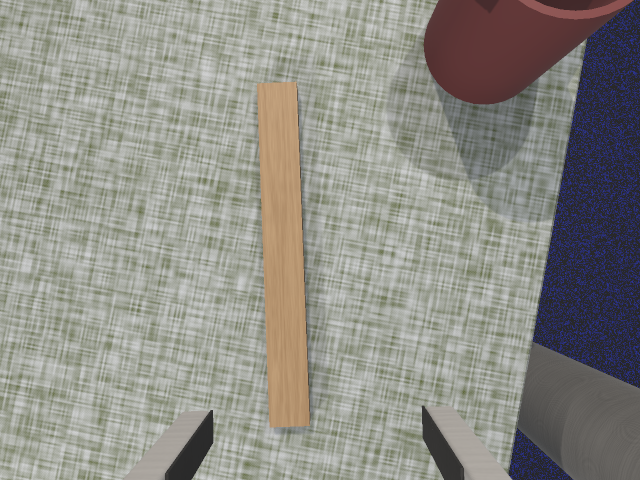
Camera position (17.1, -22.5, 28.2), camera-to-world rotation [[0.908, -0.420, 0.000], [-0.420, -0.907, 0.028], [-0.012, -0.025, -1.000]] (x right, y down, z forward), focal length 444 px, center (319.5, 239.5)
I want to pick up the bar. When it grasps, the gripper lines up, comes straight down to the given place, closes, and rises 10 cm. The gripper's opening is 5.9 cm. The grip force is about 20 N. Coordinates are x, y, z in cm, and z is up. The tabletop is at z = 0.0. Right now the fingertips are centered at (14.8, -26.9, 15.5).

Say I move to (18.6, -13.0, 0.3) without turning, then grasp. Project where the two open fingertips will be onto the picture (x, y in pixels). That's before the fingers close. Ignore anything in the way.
(236, 105) and (329, 103)

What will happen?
It's held firmly, and lifts cleanly.

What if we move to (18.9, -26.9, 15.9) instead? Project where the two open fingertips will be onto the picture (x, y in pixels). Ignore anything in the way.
(343, 370) and (559, 365)

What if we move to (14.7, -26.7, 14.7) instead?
(213, 409) and (409, 405)
